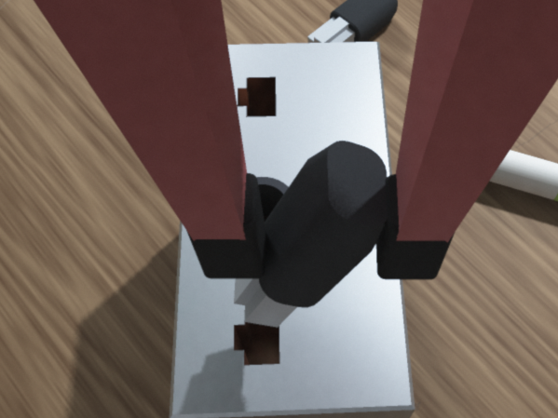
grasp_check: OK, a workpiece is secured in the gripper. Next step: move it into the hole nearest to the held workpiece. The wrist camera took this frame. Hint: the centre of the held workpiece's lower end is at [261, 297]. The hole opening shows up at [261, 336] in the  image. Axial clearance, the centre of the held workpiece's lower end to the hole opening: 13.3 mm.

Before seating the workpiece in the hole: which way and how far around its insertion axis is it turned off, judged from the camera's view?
clockwise 2°

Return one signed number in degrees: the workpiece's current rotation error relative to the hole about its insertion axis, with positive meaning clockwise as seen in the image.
2

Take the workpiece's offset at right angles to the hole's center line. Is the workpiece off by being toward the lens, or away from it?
Away from the lens, 2.9 mm.

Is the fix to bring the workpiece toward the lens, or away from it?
Toward the lens, 2.9 mm.

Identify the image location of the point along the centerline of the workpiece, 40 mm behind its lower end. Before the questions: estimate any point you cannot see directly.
[358, 183]

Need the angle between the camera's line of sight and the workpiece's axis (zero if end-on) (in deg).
31°

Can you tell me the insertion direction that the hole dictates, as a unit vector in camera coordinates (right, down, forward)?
[-0.02, 0.37, 0.93]

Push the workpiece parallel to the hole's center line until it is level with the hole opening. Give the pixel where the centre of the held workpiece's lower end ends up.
[267, 322]

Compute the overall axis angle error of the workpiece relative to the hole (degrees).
24°
